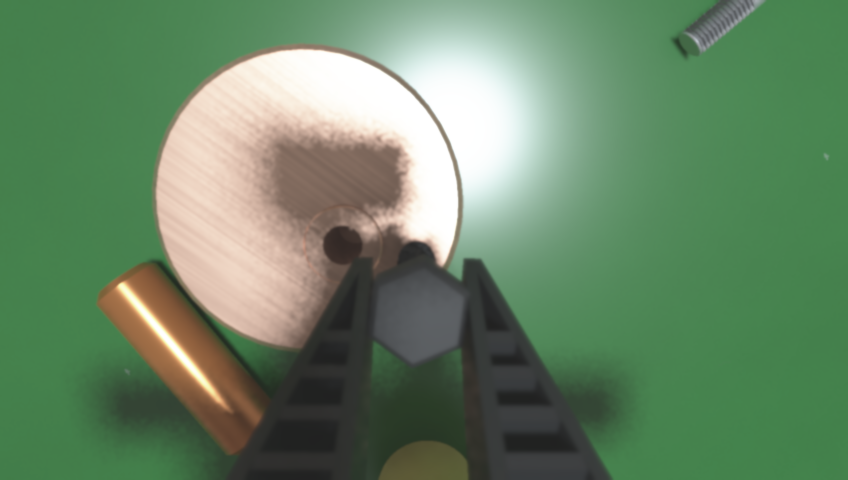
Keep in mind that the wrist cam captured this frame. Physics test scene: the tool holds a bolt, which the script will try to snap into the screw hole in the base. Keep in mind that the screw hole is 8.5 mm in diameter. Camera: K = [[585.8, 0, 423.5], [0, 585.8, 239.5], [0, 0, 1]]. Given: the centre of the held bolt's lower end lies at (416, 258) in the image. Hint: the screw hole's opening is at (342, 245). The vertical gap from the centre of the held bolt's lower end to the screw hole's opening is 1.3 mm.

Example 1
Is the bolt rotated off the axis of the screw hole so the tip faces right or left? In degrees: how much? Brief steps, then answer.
Tip at (416, 258)
30 mm back along its center line: (417, 286)
If it were straight, that would be at (419, 292)
The difference has a component of 1.9 px left
At about 6.2 px/mm, that's 1.9 / 6.2 = 0.3 mm
Its back end leans asin(0.3 / 30) = 1° that way, so its tip points right
So: Right, 1 degree
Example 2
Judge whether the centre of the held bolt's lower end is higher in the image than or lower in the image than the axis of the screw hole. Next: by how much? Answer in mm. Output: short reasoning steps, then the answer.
Tip at (416, 258), screw hole at (342, 245)
Gap along the axis ≈ 1.3 mm
Pushed straight in, it lands at (416, 257)
Its miss has a component of 12.8 px toward the bottom of the picture
Scale that way ≈ 4.62 px/mm
Offset = 12.8 / 4.62 = 2.8 mm
So: Lower, 2.8 mm
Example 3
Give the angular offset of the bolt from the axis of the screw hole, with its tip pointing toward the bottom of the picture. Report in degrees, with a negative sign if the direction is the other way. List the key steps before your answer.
Tip at (416, 258)
30 mm back along its center line: (417, 286)
If it were straight, that would be at (419, 292)
The difference has a component of 6.1 px toward the top of the picture
At about 6.05 px/mm, that's 6.1 / 6.05 = 1.0 mm
Its back end leans asin(1.0 / 30) = 2° that way, so its tip points toward the bottom of the picture
So: 2
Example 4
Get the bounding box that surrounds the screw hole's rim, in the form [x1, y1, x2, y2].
[322, 225, 362, 264]
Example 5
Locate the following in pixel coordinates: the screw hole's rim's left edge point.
(322, 245)
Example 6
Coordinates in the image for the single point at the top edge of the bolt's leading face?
(416, 240)
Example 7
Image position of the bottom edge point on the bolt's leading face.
(416, 276)
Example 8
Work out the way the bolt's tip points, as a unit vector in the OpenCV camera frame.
[-0.02, -0.12, 0.99]
